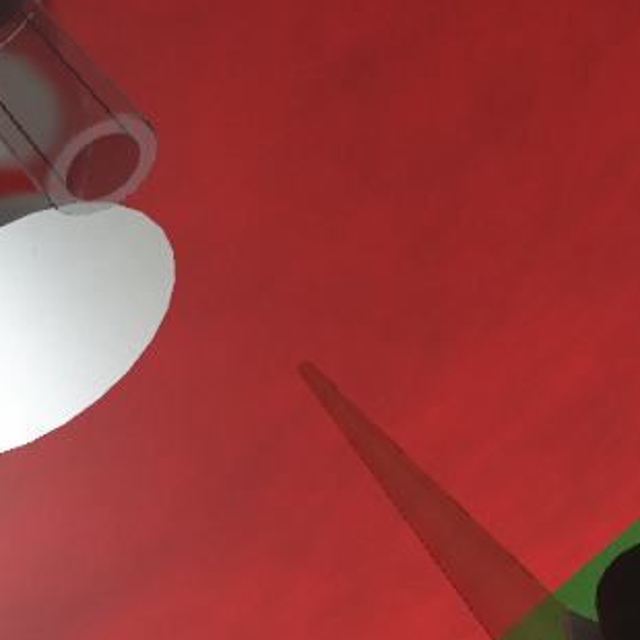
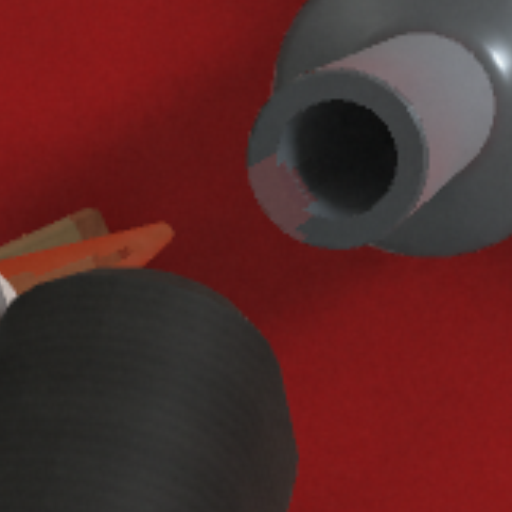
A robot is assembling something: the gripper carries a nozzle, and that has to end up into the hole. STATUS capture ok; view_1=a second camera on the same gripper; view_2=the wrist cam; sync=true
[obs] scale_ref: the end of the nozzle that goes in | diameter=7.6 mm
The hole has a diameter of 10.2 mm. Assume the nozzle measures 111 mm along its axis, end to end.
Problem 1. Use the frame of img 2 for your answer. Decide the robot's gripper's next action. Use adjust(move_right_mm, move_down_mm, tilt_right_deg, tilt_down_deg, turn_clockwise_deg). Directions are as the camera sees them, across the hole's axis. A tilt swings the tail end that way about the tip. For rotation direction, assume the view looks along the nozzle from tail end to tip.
adjust(2.9, 0.5, 0, 1, 0)
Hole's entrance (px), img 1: (103, 167)
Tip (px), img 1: (303, 365)
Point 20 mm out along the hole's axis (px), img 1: (188, 268)
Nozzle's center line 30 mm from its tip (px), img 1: (492, 583)
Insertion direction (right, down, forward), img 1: [-0.61, -0.54, 0.58]
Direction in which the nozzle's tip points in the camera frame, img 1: [-0.62, -0.55, 0.57]
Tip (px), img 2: (161, 234)
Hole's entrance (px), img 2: (336, 159)
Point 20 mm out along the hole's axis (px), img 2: (279, 195)
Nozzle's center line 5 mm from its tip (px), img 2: (138, 246)
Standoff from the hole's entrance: 40.0 mm
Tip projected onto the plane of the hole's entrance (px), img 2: (302, 153)
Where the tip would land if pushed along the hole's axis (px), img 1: (115, 147)
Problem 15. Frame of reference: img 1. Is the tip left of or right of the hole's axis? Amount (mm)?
Right, 2.6 mm
